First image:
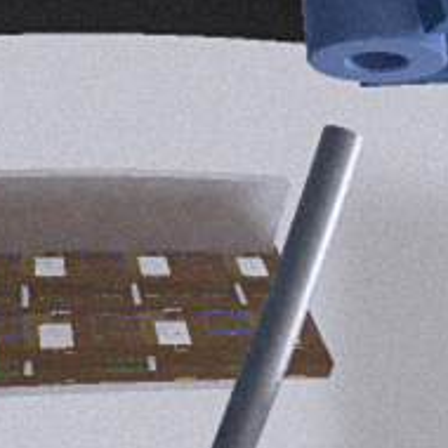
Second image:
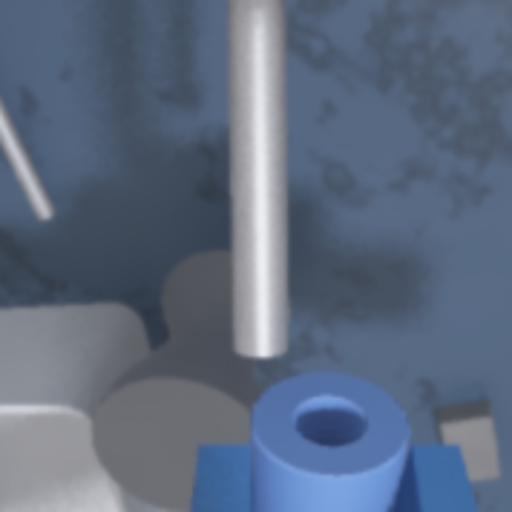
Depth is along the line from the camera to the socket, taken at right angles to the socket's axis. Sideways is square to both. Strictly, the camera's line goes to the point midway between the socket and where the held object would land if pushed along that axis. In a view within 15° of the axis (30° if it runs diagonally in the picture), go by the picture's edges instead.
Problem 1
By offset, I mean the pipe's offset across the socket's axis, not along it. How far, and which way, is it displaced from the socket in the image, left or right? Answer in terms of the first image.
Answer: 5 mm left
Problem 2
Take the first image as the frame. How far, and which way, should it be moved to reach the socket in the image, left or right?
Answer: 5 mm right
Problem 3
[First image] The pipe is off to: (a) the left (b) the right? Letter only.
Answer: a
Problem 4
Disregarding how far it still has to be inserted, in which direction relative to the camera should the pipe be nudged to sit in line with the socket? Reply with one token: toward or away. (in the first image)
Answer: toward
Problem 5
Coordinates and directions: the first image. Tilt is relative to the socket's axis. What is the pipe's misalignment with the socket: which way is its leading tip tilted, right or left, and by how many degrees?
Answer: Right, 19 degrees
